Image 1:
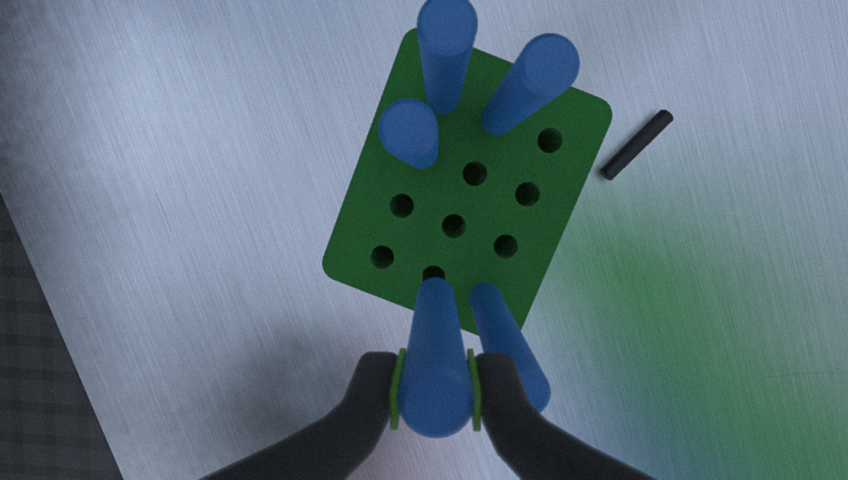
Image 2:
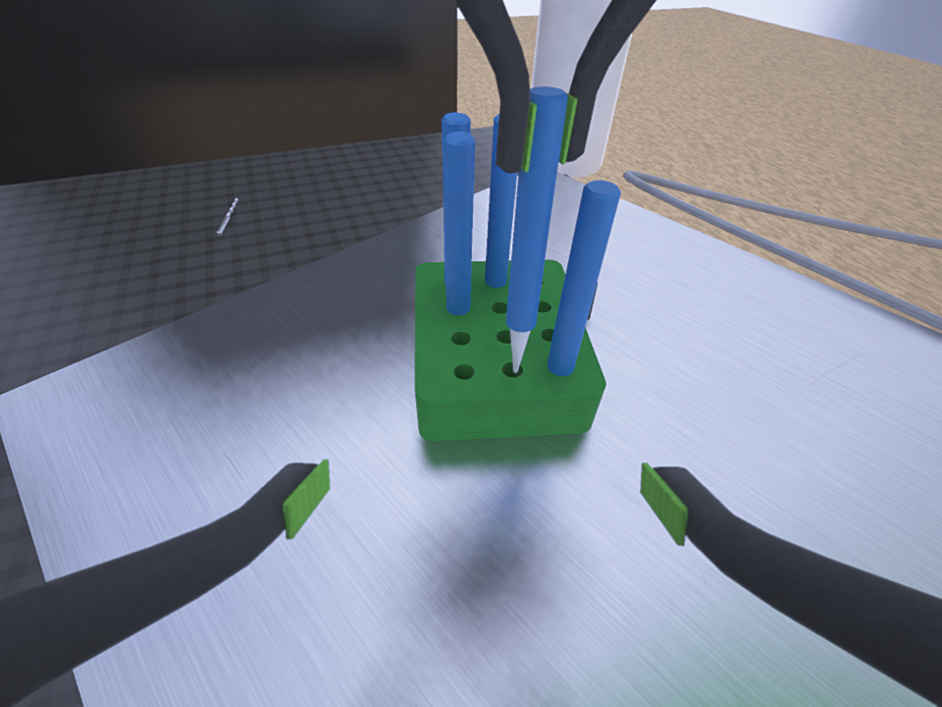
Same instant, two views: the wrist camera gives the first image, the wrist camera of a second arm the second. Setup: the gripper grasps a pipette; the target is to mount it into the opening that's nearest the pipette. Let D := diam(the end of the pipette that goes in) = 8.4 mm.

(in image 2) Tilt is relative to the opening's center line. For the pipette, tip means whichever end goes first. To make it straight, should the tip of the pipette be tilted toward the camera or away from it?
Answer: The tip should be tilted 2.2° away from the camera.
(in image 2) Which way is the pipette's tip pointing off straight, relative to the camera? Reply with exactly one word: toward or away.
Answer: toward
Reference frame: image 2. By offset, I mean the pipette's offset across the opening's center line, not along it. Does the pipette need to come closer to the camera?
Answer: No.
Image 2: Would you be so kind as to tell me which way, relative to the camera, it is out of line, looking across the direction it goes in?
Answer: Toward the camera
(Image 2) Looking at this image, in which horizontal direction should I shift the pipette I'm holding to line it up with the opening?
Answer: To the left.
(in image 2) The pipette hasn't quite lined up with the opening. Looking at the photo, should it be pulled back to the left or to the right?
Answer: It should be pulled back to the left.
